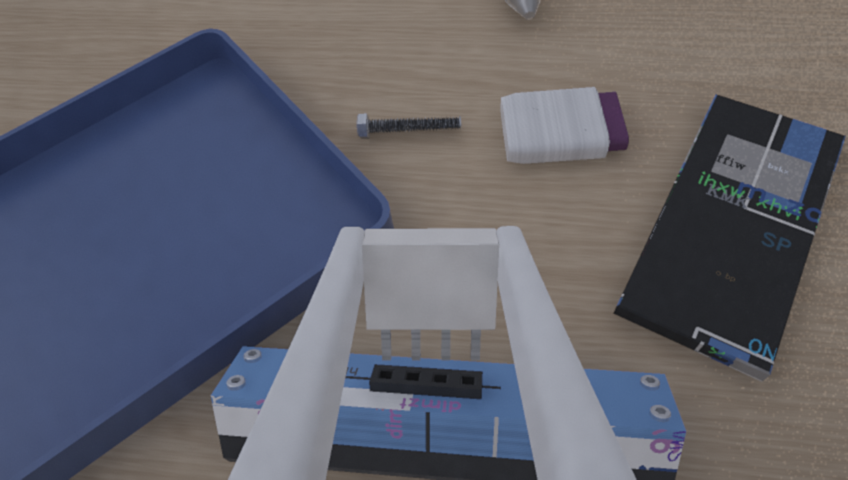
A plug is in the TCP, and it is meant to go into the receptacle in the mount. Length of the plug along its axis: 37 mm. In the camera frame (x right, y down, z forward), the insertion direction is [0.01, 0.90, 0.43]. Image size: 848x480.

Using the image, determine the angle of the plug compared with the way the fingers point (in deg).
90 deg
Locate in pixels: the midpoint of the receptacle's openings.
(426, 376)
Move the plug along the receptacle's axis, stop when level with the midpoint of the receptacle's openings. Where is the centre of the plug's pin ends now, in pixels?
(431, 390)
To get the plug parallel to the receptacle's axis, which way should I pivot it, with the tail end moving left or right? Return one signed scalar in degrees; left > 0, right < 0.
0
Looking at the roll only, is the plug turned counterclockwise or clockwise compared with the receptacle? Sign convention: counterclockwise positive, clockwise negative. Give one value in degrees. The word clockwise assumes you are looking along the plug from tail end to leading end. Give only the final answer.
6
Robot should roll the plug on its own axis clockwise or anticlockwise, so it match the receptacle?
clockwise
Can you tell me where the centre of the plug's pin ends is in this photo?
(430, 357)
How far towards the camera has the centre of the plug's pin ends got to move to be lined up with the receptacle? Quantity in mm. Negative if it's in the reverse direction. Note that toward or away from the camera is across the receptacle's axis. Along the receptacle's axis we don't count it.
-6.2
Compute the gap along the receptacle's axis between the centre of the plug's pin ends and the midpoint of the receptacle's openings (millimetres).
11.1 mm
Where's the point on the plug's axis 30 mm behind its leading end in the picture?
(430, 260)
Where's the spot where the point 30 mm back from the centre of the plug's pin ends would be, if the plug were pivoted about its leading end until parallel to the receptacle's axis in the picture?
(430, 260)
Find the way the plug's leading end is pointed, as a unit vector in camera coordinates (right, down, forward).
[0.01, 0.90, 0.43]
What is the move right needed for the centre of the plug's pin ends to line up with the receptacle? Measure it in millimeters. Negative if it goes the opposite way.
-1.3
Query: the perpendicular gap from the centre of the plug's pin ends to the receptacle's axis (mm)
6.3 mm
